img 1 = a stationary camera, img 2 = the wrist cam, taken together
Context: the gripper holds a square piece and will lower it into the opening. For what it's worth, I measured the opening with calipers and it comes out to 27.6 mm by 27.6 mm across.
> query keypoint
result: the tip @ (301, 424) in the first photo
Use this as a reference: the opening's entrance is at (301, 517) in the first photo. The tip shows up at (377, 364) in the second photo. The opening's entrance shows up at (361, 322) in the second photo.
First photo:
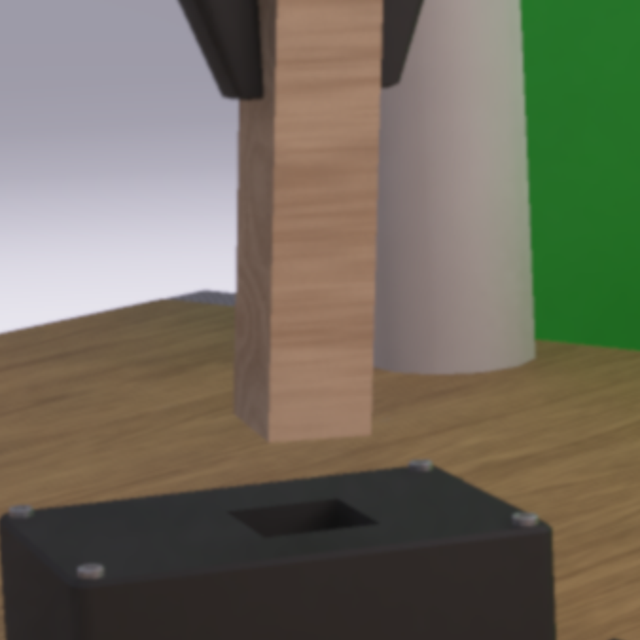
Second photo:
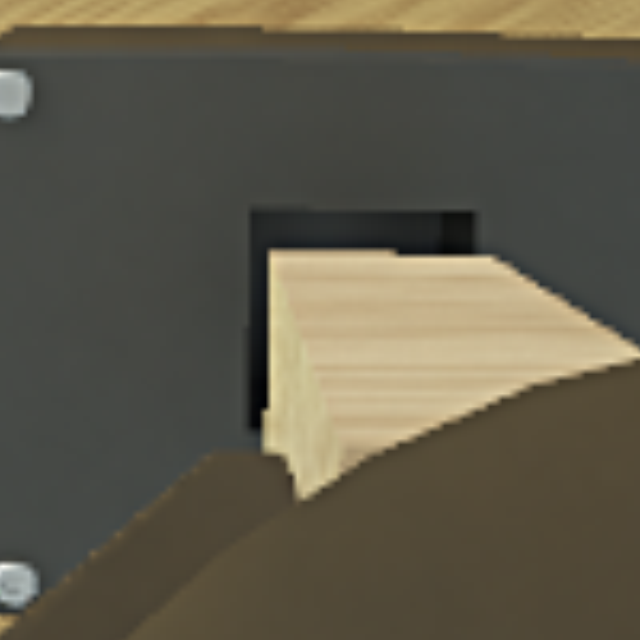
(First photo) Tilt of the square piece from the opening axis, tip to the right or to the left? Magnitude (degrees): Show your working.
Tip at (301, 424)
50 mm back along its center line: (305, 209)
If it were straight, that would be at (290, 206)
The difference has a component of 15.4 px to the right
At about 4.49 px/mm, that's 15.4 / 4.49 = 3.4 mm
Its back end leans asin(3.4 / 50) = 4° that way, so its tip points to the left
=> 4° left
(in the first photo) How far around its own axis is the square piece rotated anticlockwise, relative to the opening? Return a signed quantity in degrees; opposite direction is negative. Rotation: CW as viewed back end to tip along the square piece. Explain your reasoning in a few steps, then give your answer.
Across its tip, its midline runs from (250, 427) to (351, 420)
Matched to the opening, that would run from (250, 427) to (351, 420)
So it's rolled about 0°
=> 0
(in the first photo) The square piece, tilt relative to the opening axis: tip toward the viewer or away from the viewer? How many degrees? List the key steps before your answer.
If it were straight, the square piece would be seen about 78° from end-on
It's seen about 74° from end-on
Its back end leans 78 - 74 = 4° toward the viewer, so its tip points away from the viewer
=> 4° away
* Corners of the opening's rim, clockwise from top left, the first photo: (225, 511), (337, 498), (381, 524), (264, 537)
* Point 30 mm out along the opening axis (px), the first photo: (295, 388)
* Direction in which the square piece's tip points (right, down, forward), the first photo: [0.01, 0.98, 0.20]
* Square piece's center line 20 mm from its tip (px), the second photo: (396, 395)
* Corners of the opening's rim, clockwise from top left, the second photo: (250, 208), (478, 212), (466, 432), (245, 431)
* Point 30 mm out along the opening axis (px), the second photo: (396, 384)
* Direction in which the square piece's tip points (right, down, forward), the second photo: [0.04, -0.20, 0.98]
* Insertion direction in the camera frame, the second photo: [0.00, -0.28, 0.96]
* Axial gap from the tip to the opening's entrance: 21.7 mm
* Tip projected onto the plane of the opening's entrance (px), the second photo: (354, 321)
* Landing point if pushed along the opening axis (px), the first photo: (305, 517)
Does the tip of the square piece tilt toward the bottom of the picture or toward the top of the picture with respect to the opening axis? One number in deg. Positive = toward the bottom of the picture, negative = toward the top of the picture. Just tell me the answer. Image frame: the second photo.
5
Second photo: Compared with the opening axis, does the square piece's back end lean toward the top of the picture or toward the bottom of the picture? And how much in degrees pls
5° up
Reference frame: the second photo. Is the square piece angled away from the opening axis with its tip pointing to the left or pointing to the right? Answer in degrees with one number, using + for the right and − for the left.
2
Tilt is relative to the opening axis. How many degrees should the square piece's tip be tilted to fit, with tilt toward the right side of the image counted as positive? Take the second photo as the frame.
-2°
